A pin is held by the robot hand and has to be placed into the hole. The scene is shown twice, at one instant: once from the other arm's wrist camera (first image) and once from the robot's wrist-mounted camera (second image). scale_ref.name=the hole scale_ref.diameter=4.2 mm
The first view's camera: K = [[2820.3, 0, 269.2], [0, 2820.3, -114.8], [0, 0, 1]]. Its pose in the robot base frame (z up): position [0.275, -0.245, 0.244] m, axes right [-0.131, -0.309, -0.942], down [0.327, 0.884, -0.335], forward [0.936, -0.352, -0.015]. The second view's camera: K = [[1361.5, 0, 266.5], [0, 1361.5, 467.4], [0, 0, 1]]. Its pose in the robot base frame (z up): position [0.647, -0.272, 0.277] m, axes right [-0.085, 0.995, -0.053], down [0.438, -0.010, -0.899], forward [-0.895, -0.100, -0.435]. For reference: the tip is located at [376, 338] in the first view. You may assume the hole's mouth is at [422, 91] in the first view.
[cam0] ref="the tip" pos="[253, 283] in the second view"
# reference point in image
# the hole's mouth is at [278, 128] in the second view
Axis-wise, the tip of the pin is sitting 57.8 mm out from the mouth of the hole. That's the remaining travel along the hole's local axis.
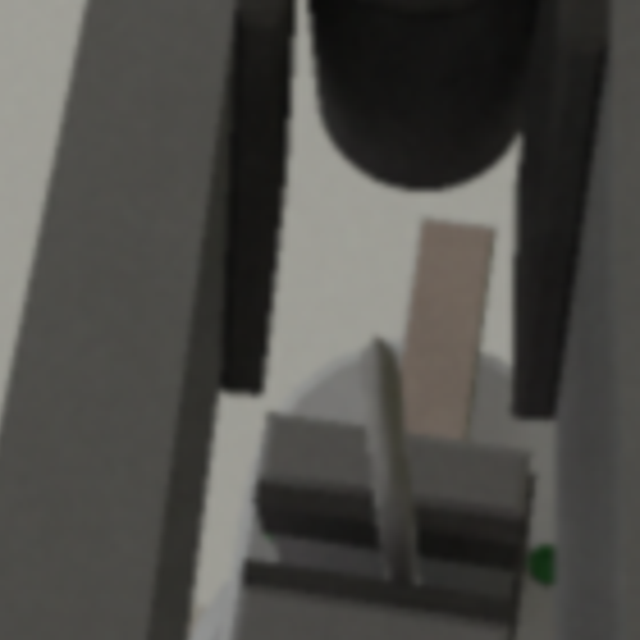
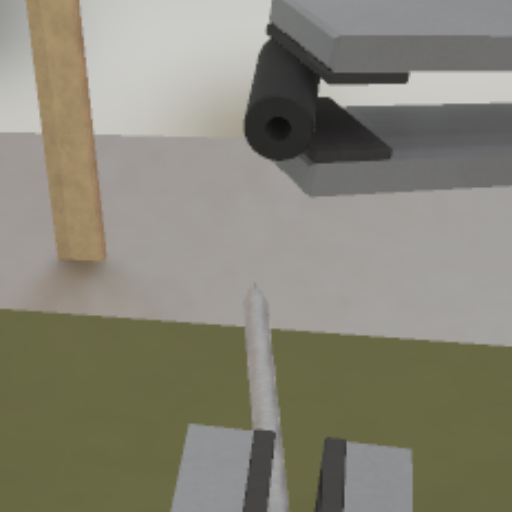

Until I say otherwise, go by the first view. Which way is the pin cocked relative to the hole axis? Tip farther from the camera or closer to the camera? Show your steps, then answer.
Tip at [376, 338]
50 mm back along its center line: [398, 548]
If it were straight, that would be at [384, 469]
The difference has a component of 80.4 px closer to the camera
At about 11.3 px/mm, that's 80.4 / 11.3 = 7.1 mm
Its back end leans asin(7.1 / 50) = 8° that way, so its tip points farther from the camera
So: farther
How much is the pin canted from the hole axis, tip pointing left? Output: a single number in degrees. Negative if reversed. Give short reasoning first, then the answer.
Tip at [376, 338]
50 mm back along its center line: [398, 548]
If it were straight, that would be at [384, 469]
The difference has a component of 12.4 px right
At about 11.21 px/mm, that's 12.4 / 11.21 = 1.1 mm
Its back end leans asin(1.1 / 50) = 1° that way, so its tip points left
So: +1
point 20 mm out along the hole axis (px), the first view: [422, 195]
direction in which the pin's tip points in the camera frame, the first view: [-0.07, -0.51, -0.86]
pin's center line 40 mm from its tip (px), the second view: [272, 486]
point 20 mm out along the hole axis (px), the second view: [269, 181]
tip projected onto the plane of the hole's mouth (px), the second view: [282, 109]
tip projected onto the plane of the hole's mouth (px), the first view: [361, 88]
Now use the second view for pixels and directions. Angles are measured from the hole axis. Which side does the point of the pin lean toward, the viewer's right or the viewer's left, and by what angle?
The viewer's left, 8°
